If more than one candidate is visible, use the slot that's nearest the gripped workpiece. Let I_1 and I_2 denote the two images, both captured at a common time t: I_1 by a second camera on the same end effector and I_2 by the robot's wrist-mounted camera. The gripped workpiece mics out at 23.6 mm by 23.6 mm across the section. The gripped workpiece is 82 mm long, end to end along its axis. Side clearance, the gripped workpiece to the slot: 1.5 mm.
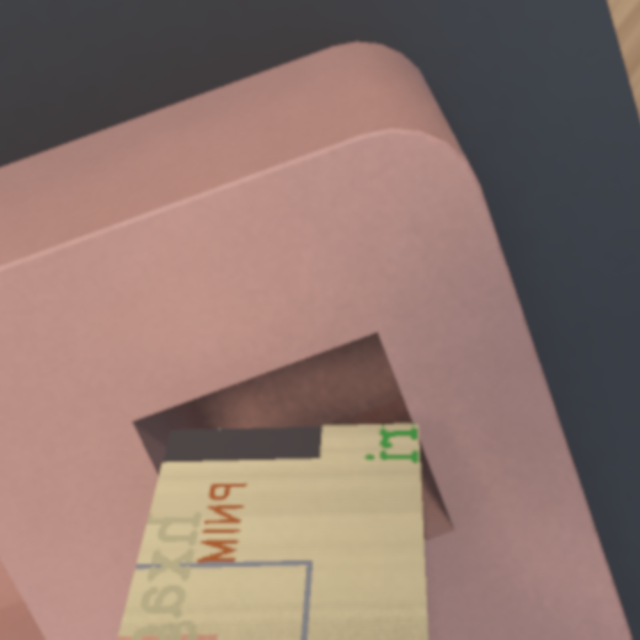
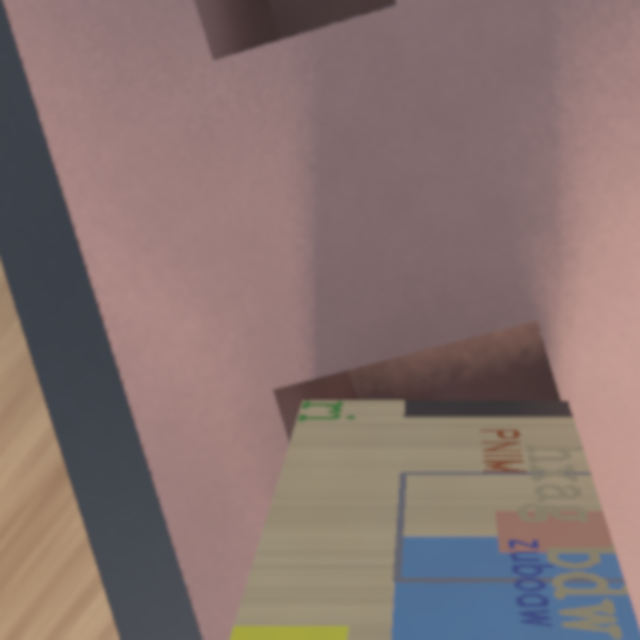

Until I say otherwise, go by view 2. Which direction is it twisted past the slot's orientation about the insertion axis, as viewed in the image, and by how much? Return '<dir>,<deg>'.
clockwise,17
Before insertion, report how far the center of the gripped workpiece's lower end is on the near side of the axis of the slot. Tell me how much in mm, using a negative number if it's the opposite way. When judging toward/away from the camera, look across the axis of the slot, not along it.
0
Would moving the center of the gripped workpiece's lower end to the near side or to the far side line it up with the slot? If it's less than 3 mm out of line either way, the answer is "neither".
neither
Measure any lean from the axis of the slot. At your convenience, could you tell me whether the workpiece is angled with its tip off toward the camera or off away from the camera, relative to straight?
Away
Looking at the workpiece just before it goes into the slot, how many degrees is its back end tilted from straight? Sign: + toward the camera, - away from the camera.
+4°
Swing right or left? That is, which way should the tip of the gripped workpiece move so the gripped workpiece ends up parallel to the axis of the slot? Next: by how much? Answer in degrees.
7° right
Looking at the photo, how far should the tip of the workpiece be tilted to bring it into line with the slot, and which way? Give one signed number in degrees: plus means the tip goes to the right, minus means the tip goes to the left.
7°
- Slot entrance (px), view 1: (299, 477)
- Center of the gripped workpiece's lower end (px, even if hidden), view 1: (301, 523)
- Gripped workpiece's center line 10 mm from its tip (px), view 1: (295, 597)
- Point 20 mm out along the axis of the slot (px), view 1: (314, 612)
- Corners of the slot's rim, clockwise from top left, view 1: (131, 421), (377, 331), (455, 530), (225, 614)
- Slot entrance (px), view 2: (443, 488)
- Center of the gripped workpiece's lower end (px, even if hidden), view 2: (435, 528)
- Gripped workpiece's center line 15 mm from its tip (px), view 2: (436, 603)
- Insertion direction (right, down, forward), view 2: [0.15, -0.08, 0.99]
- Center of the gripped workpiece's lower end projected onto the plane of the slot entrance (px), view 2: (446, 493)
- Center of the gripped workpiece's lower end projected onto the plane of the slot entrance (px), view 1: (295, 474)
